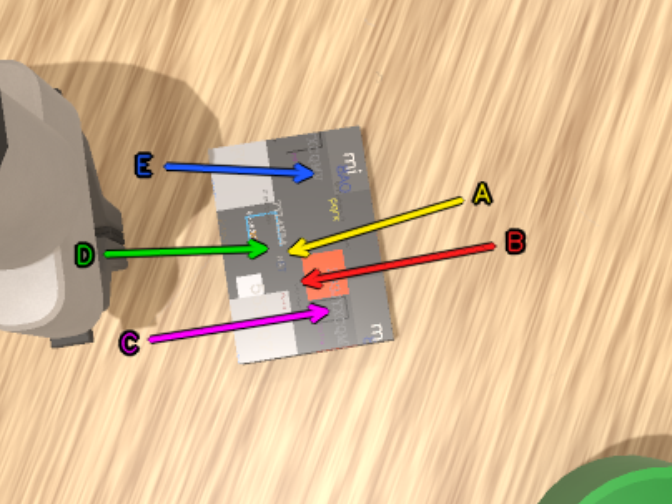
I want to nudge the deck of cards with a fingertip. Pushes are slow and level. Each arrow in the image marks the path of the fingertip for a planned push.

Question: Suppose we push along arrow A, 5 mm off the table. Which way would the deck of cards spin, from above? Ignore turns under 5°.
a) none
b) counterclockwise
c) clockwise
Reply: a
